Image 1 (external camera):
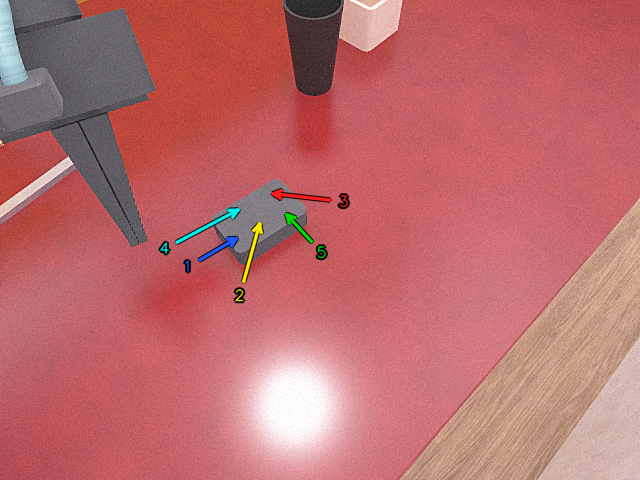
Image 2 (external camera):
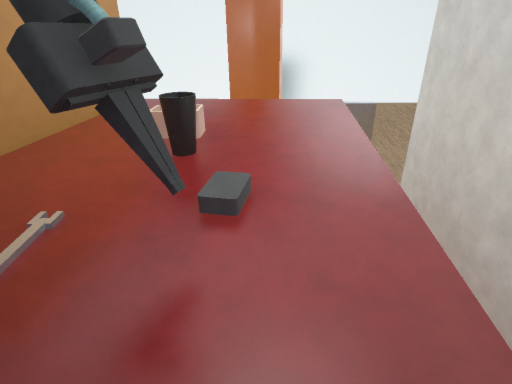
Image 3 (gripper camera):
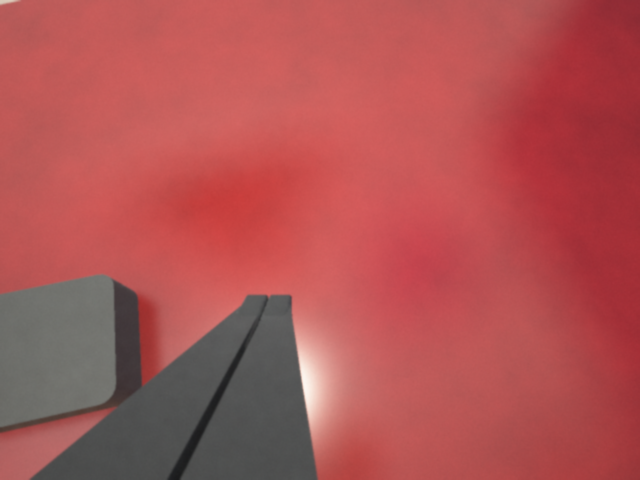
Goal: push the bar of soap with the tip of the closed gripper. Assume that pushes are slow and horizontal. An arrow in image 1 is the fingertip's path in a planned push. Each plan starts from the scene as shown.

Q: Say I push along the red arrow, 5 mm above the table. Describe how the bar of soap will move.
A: It slides, and turns counterclockwise by about 20° (seen from above).

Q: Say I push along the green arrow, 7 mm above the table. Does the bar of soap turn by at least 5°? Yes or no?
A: Yes
